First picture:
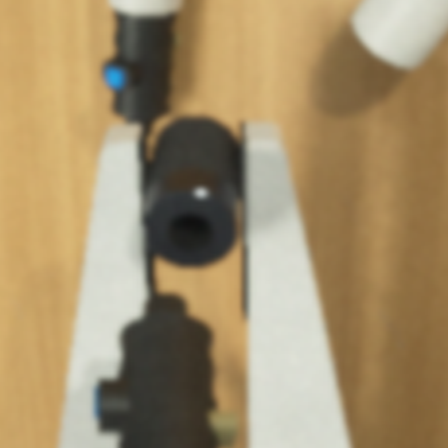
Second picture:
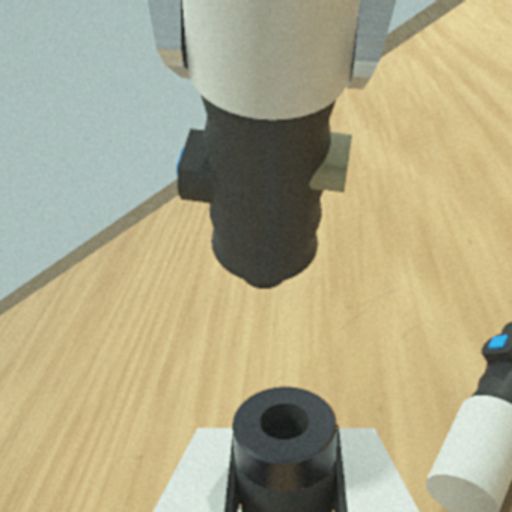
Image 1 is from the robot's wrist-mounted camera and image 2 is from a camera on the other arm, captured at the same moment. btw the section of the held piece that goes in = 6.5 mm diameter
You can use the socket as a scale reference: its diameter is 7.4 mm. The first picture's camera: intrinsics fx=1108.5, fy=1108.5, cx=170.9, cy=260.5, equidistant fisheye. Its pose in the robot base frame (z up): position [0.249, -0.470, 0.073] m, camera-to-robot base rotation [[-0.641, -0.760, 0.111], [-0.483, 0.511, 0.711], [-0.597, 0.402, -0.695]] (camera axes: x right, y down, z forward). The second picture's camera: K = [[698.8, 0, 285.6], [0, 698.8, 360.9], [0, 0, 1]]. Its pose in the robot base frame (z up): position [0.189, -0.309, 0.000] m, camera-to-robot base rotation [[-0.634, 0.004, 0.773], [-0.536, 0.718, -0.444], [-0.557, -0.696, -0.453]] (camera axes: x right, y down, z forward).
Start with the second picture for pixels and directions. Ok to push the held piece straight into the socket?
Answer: No. Tilt the held piece's rear end 2.9° left and 16.3° away from the camera, pivoting on its leading end. Move the held piece 0.0020 m right and 0.0048 m towards the camera. Then guide it straight in.
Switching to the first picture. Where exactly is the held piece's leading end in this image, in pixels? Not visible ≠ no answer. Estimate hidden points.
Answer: (165, 304)
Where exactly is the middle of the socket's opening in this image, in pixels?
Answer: (190, 232)
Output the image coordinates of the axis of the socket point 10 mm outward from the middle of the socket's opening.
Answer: (187, 270)
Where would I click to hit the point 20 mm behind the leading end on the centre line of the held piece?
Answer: (168, 431)
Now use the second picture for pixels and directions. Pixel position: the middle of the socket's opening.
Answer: (284, 421)
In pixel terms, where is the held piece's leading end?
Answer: (264, 270)
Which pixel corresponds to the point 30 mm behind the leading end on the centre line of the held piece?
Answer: (269, 68)
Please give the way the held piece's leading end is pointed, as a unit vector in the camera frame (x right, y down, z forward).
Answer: [-0.04, 0.53, 0.85]
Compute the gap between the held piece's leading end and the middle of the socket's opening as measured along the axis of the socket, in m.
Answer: 0.0237 m
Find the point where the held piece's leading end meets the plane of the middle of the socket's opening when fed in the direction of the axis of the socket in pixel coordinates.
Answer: (270, 398)
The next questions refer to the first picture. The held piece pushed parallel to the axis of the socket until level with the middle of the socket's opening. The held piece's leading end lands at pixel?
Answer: (175, 207)
